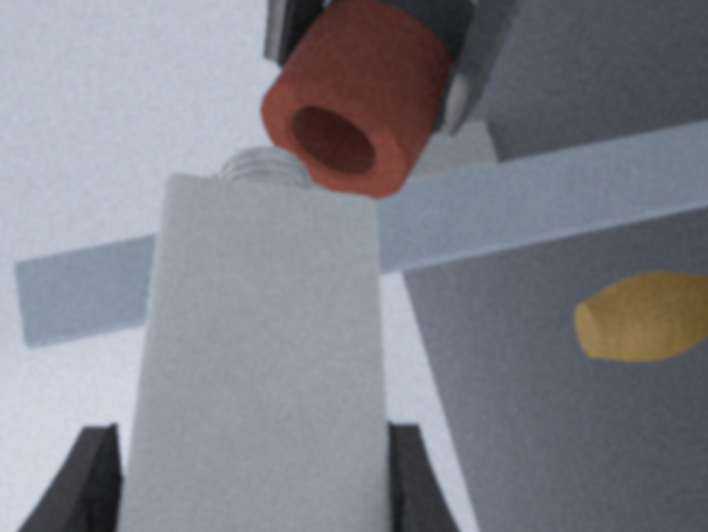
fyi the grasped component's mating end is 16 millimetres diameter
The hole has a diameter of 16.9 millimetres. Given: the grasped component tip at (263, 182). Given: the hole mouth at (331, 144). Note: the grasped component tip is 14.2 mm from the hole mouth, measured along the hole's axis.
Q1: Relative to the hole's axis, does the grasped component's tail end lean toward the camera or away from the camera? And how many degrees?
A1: toward, 27°

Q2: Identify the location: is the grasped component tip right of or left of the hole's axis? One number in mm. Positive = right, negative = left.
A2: -6.1

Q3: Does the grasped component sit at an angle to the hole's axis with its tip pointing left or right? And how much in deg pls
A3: left, 19°

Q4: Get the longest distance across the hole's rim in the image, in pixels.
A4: 97 px

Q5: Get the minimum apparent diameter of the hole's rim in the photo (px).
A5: 53 px

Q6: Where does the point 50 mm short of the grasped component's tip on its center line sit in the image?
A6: (252, 422)

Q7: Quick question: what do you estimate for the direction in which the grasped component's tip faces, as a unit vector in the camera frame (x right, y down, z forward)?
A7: [0.00, -0.68, 0.73]

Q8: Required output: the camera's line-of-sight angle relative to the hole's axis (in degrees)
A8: 57°

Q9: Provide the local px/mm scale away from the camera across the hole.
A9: 3.1

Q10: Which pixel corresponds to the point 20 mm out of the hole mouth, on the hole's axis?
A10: (275, 232)

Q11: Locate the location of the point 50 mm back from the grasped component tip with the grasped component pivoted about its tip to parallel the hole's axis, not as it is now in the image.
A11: (93, 437)
